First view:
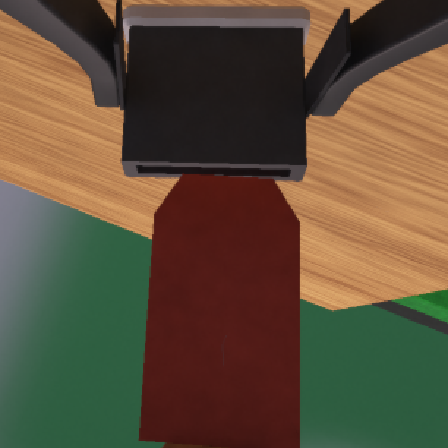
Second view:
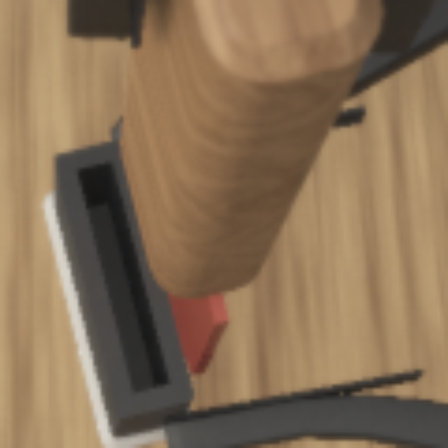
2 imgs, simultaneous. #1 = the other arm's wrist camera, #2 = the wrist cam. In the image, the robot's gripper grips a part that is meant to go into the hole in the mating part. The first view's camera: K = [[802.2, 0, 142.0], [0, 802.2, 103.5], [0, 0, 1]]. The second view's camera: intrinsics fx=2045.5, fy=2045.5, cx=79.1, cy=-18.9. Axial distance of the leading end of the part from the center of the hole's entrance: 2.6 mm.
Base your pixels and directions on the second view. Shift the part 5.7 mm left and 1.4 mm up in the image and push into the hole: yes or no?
Yes. It's already straight, so go ahead.
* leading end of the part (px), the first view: (227, 176)
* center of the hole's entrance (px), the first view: (213, 171)
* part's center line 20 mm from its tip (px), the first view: (224, 284)
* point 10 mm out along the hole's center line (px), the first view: (212, 222)
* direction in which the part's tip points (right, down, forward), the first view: [0.07, -0.92, 0.38]
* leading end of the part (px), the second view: (168, 282)
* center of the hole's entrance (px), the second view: (122, 275)
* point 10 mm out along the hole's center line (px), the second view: (125, 261)
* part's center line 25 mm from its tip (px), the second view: (179, 242)
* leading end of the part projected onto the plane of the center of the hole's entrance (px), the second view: (167, 286)
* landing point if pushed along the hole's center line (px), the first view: (227, 163)
